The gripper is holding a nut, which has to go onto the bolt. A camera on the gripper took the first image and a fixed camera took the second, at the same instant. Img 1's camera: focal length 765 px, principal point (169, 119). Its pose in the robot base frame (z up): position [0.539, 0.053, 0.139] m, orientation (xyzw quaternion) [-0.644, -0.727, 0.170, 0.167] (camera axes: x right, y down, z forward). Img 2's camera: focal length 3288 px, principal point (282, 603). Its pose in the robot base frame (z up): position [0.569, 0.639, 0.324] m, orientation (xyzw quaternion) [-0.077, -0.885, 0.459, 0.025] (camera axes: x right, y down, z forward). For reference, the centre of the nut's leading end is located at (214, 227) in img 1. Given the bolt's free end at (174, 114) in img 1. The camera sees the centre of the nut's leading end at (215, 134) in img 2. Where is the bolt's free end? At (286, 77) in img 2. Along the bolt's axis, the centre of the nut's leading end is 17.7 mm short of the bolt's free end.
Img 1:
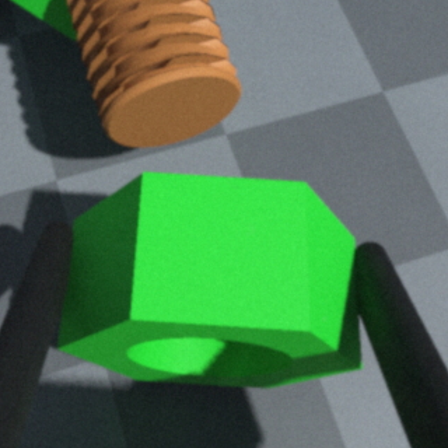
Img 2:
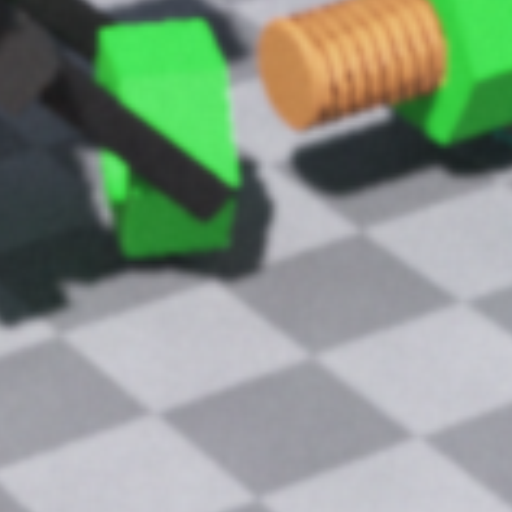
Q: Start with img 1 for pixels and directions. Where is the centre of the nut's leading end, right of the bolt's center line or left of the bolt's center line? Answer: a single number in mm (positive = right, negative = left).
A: +0.3

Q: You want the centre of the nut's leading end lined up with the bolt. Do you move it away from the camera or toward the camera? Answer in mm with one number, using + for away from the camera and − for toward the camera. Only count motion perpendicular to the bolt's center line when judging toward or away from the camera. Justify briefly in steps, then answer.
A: Img 1: leading end at (214, 227), bolt at (174, 114)
Img 2: leading end at (215, 134), bolt at (286, 77)
Let g be the gap along the axis, d the offset away from img 1's camera, and s the offset to the right in img 1
s ≈ 0.3 mm
In img 1 it looks 19.0 mm out along the axis: 0.9 g + 0.44 d = 19.0
In img 2 it looks 6.7 mm across the axis (down is positive): 0.94 d + 0.34 s = 6.7
Solving: g = 17.7 mm, d = 7.0 mm
Answer: -7.0

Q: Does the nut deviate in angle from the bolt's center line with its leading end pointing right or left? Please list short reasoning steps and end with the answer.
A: Leading end at (214, 227)
20 mm back along its center line: (209, 356)
If it were straight, that would be at (255, 352)
The difference has a component of 44.4 px left
At about 6.84 px/mm, that's 44.4 / 6.84 = 6.5 mm
Its tail end leans asin(6.5 / 20) = 19° that way, so its leading end points right
Answer: Right

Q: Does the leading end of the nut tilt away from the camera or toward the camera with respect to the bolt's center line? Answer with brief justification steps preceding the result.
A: If it were straight, the nut would be seen about 73° from end-on
It's seen about 68° from end-on
Its tail end leans 73 - 68 = 5° toward the camera, so its leading end points away from the camera
Answer: Away
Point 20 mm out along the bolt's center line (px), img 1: (212, 228)
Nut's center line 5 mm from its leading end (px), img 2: (190, 136)
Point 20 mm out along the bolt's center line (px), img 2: (199, 103)
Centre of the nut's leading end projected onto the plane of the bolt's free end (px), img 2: (291, 111)
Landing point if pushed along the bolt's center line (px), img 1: (182, 131)

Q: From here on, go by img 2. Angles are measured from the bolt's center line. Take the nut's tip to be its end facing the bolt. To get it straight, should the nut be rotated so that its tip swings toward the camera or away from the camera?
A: Away from the camera

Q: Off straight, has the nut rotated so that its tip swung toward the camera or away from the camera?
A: Toward the camera
